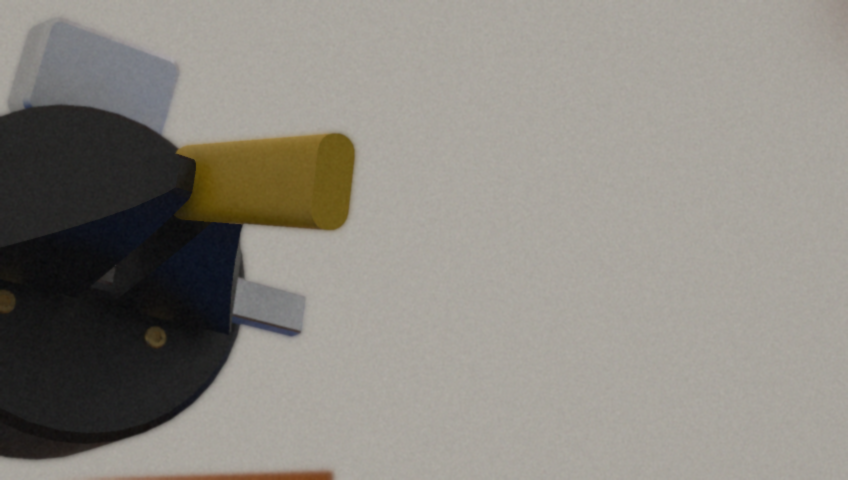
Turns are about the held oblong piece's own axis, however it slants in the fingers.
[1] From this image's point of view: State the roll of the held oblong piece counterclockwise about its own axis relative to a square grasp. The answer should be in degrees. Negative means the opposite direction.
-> +9

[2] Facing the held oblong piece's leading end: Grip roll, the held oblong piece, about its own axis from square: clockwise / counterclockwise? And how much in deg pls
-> Counterclockwise, 9°

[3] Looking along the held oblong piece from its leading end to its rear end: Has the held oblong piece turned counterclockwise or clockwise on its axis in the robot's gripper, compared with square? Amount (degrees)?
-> Counterclockwise, 9°

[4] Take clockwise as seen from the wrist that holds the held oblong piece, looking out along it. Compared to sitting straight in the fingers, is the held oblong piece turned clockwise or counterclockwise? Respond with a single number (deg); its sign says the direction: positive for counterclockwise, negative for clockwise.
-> -9
